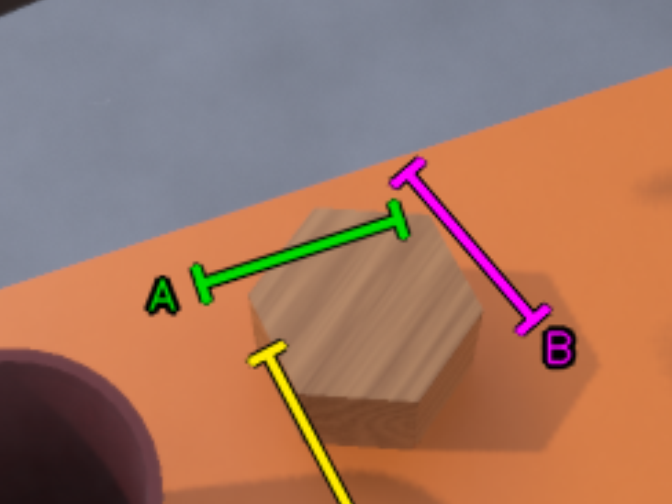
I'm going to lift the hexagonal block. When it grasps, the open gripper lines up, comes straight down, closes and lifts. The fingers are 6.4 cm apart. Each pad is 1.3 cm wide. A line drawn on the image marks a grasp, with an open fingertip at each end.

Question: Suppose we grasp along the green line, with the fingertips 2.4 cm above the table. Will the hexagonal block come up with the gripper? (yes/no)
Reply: no
